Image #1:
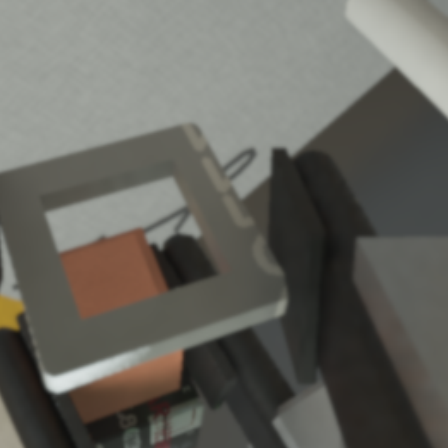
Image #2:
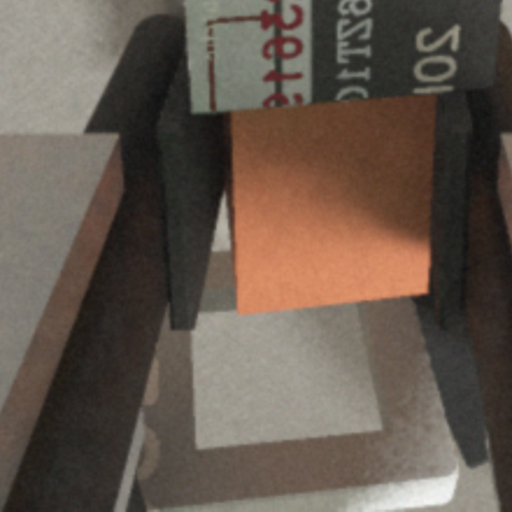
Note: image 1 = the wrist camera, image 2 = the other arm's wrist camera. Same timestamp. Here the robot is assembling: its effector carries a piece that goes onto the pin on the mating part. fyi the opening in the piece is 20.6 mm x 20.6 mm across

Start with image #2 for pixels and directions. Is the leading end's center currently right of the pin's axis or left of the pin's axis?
Left

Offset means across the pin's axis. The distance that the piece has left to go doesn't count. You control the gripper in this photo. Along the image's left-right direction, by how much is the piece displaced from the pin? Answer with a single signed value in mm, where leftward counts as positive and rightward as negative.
+4 mm

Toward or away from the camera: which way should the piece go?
Away from the camera

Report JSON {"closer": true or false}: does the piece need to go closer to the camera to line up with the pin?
{"closer": false}

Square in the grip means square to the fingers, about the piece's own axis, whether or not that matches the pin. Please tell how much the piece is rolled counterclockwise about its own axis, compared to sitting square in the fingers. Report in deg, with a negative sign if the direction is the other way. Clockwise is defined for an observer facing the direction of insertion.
+20

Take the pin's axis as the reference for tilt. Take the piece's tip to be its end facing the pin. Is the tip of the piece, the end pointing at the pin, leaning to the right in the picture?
Yes

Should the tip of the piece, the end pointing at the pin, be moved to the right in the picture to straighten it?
No

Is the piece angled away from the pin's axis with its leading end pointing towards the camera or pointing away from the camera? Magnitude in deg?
Towards, 4°

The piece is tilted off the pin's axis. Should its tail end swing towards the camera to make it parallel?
Yes

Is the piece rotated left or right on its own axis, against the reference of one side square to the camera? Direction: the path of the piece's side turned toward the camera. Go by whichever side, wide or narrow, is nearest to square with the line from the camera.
Right
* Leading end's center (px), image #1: (131, 249)
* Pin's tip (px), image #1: (103, 288)
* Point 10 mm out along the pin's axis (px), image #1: (100, 256)
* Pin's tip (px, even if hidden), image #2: (319, 251)
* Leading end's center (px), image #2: (284, 355)
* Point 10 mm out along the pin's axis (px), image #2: (318, 317)
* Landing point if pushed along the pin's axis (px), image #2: (284, 269)
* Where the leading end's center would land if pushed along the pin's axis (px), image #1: (133, 292)

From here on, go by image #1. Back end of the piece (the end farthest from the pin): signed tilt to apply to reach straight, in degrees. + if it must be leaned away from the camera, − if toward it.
-5°

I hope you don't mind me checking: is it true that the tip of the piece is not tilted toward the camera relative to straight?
No
